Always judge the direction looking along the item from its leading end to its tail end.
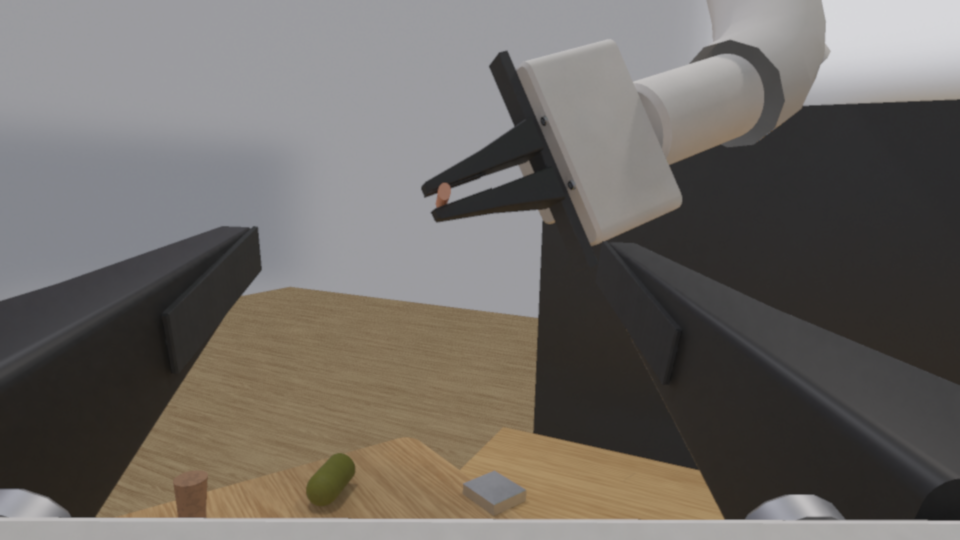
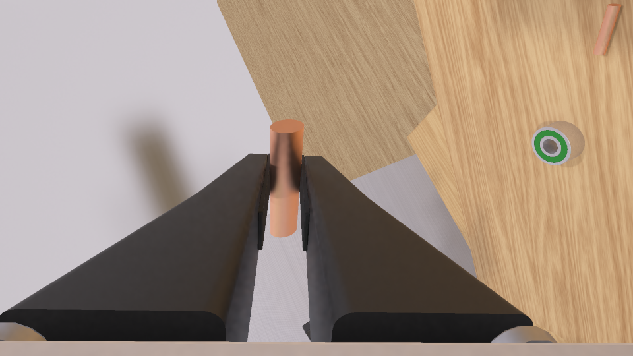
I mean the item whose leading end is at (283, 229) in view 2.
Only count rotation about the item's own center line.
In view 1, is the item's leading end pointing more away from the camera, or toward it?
toward
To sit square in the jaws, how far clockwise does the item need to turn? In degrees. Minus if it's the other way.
-25
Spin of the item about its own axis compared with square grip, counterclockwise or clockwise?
clockwise
